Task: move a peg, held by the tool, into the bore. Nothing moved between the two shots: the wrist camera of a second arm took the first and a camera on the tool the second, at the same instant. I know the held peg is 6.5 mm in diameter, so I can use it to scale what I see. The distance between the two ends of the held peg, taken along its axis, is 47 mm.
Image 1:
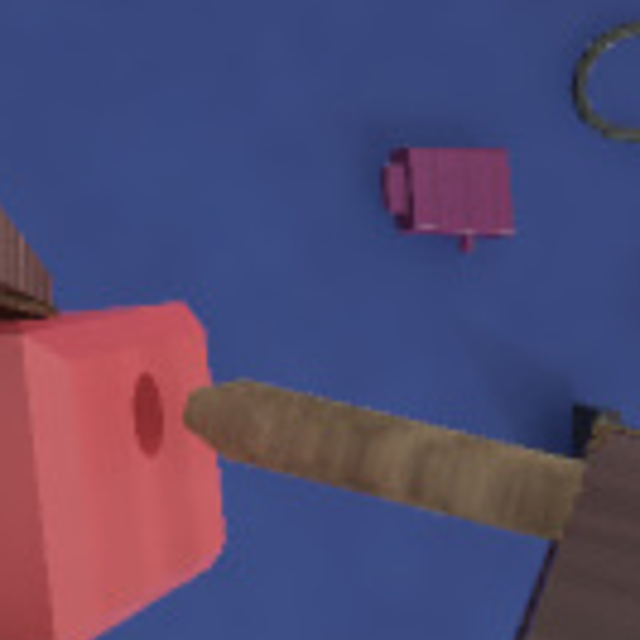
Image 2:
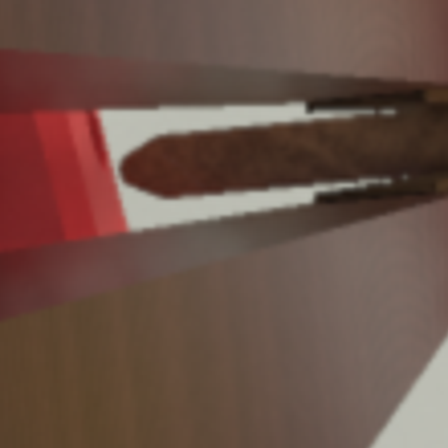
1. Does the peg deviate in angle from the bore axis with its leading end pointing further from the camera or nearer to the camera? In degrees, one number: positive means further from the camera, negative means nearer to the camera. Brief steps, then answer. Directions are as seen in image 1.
If it were straight, the peg would be seen about 72° from end-on
It's seen about 81° from end-on
Its rear end leans 81 - 72 = 9° further from the camera, so its leading end points nearer to the camera
=> -9
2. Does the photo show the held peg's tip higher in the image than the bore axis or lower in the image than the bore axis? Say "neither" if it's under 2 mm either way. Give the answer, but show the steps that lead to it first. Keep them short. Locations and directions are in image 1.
Leading end at (187, 407), bore at (148, 415)
Gap along the axis ≈ 1.9 mm
Pushed straight in, it lands at (164, 408)
Its miss has a component of 5.6 px toward the top of the picture
Scale that way ≈ 12.79 px/mm
Offset = 5.6 / 12.79 = 0.4 mm
=> neither
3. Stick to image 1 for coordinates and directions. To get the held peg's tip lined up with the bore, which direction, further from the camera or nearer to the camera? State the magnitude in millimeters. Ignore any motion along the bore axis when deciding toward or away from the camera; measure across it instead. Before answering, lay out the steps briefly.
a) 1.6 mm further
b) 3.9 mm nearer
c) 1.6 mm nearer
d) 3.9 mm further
Image 1: leading end at (187, 407), bore at (148, 415)
Image 2: leading end at (126, 170), bore at (96, 136)
Let g be the gap along the axis, d the offset away from image 1's camera, and s the offset downward in image 1
s ≈ -0.4 mm
In image 1 it looks 3.1 mm out along the axis: 0.94 g + 0.33 d = 3.1
In image 2 it looks 3.9 mm across the axis (down is positive): 0.99 d - 0.1 s = 3.9
Solving: g = 1.9 mm, d = 3.9 mm
=> b
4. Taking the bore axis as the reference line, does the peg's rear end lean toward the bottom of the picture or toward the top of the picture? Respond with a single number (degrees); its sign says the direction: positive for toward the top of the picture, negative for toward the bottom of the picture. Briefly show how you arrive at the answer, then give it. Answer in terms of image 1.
Leading end at (187, 407)
20 mm back along its center line: (436, 469)
If it were straight, that would be at (439, 389)
The difference has a component of 79.8 px toward the bottom of the picture
At about 13.02 px/mm, that's 79.8 / 13.02 = 6.1 mm
Its rear end leans asin(6.1 / 20) = 18° that way, so its leading end points toward the top of the picture
=> -18
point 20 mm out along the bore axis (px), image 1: (403, 398)
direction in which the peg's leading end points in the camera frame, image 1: [-0.96, -0.25, 0.12]
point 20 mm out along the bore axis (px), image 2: (297, 89)
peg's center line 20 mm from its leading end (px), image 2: (317, 152)
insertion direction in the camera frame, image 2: [-0.96, 0.24, -0.14]
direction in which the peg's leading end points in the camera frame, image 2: [-0.98, 0.09, 0.18]
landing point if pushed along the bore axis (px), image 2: (106, 175)
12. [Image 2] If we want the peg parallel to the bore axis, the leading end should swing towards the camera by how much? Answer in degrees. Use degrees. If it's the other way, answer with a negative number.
19
